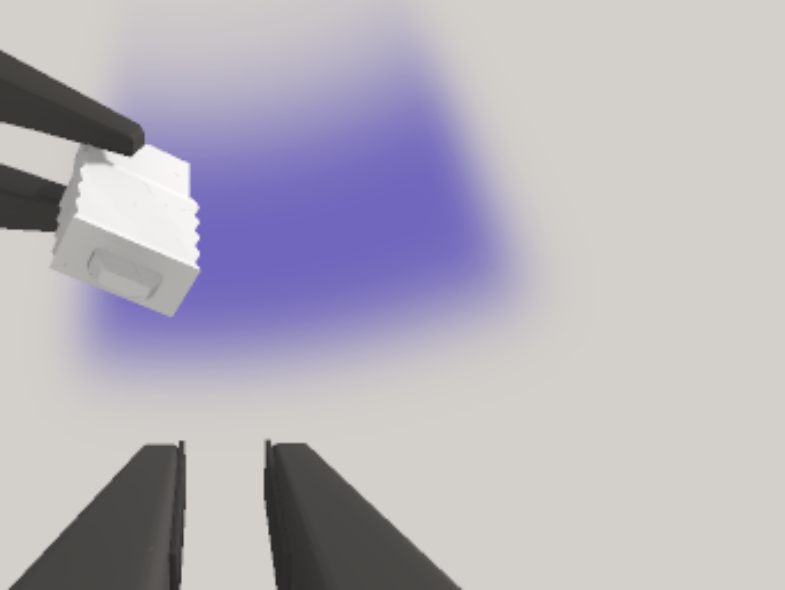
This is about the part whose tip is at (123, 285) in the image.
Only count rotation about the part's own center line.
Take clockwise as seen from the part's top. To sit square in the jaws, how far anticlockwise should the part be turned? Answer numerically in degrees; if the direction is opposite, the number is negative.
-25
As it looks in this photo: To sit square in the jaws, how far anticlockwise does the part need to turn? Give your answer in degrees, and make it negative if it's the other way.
25
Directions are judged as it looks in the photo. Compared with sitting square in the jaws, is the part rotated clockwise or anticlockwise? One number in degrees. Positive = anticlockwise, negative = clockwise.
-25
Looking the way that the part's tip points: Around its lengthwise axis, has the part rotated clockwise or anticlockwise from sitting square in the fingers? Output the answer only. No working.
anticlockwise
